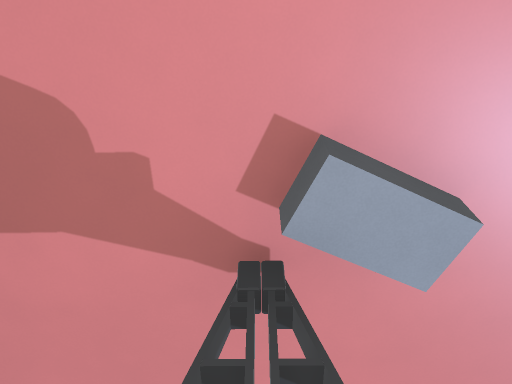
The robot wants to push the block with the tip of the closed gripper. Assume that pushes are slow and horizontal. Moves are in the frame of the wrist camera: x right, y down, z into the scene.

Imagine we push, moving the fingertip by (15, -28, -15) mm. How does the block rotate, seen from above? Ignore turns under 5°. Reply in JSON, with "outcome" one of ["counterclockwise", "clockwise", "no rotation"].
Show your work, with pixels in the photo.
The push goes from (260, 272) to (307, 195).
In the photo, it goes mostly up.
The center of mass is at (374, 215). Projected to the push's height, it's at (372, 210).
The push's line passes left of the center of mass.
Pushing up, left of the center of mass, turns it clockwise.
Answer: {"outcome": "clockwise"}

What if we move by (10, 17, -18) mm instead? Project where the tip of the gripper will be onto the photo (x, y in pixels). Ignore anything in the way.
(294, 338)

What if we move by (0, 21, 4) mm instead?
(260, 327)

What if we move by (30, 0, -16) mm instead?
(356, 282)

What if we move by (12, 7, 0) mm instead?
(294, 293)
